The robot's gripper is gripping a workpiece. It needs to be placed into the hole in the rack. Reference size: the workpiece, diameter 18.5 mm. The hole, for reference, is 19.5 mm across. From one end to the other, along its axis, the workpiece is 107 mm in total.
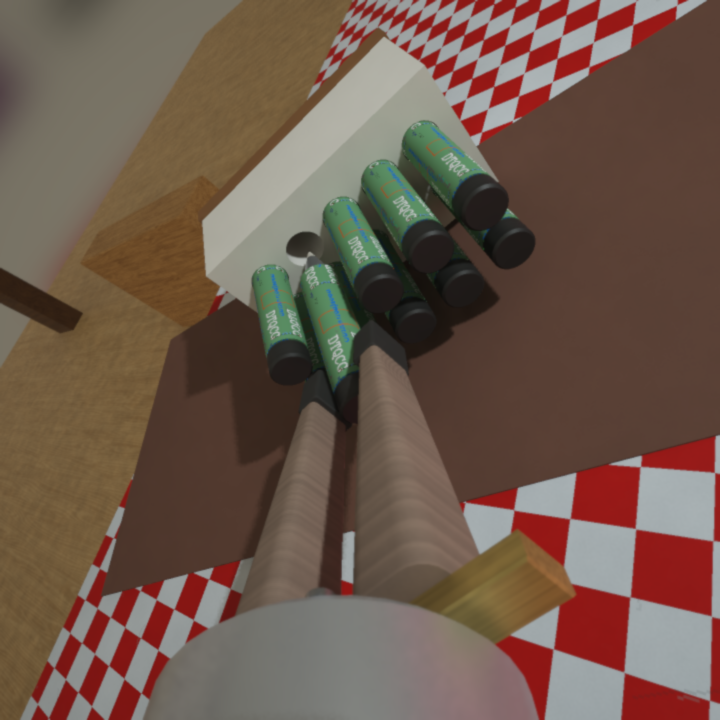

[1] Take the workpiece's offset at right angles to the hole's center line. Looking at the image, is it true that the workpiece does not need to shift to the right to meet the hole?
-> Yes
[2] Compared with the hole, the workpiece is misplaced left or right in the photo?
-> Right
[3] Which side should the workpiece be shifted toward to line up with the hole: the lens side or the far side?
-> the lens side
